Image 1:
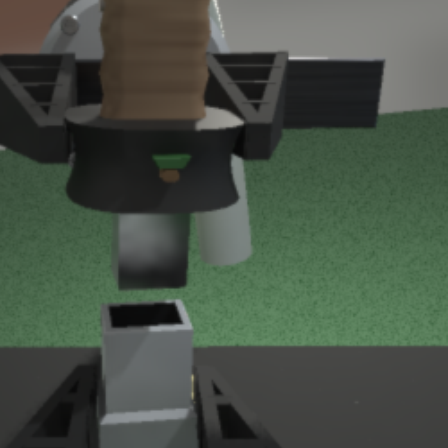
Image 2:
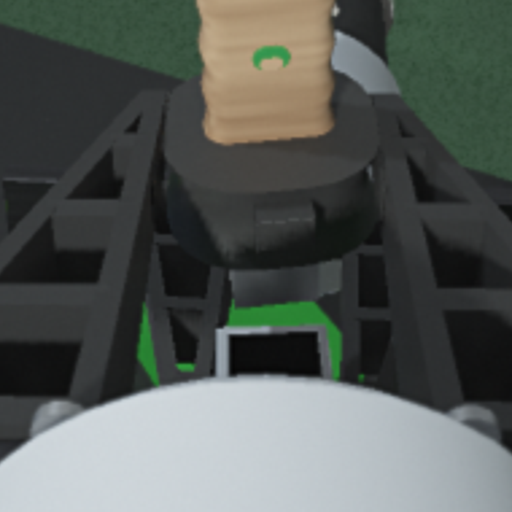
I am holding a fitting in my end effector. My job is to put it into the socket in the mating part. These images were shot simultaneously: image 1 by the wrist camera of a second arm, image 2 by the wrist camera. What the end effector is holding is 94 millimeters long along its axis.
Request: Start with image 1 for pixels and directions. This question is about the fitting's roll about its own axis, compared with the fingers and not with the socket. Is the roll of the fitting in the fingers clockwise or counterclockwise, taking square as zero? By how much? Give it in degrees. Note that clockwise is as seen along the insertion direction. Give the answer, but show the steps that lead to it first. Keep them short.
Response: Across its leading end, its midline runs from (116, 282) to (179, 278)
Square in the fingers, that would run from (116, 280) to (179, 280)
So it's rolled about 7° counterclockwise
=> Counterclockwise, 7°
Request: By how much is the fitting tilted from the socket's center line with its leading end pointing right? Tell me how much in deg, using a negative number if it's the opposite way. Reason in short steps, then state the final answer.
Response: Leading end at (148, 280)
50 mm back along its center line: (156, 8)
If it were straight, that would be at (148, 8)
The difference has a component of 8.0 px right
At about 5.91 px/mm, that's 8.0 / 5.91 = 1.4 mm
Its rear end leans asin(1.4 / 50) = 2° that way, so its leading end points left
=> -2
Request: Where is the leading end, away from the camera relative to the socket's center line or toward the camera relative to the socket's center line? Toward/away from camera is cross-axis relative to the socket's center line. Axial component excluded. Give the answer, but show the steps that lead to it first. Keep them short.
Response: Image 1: leading end at (148, 280), socket at (144, 314)
Image 2: leading end at (273, 283), socket at (274, 359)
Let g be the gap along the axis, d the offset away from image 1's camera, and s the offset to the right in image 1
s ≈ 0.7 mm
In image 1 it looks 6.7 mm out along the axis: 0.9 g + 0.44 d = 6.7
In image 2 it looks 11.3 mm out along the axis: 0.65 g - 0.76 d + 0.04 s = 11.3
Solving: g = 10.4 mm, d = -6.0 mm
=> Toward
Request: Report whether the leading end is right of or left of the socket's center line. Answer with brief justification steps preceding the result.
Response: Leading end at (148, 280), socket at (144, 314)
Gap along the axis ≈ 10.4 mm
Pushed straight in, it lands at (148, 327)
Its miss has a component of 3.3 px right
Scale that way ≈ 4.8 px/mm
Offset = 3.3 / 4.8 = 0.7 mm
=> Right
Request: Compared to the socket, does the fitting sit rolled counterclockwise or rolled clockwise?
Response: Counterclockwise
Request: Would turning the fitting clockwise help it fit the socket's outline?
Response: Yes.
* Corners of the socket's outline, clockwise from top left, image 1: (108, 305), (175, 302), (183, 324), (111, 328)
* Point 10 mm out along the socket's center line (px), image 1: (144, 271)
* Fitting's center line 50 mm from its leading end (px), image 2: (266, 16)
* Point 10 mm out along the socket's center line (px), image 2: (274, 314)
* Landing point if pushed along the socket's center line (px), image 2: (272, 330)
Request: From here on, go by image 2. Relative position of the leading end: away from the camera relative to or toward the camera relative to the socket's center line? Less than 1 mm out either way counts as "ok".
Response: Away
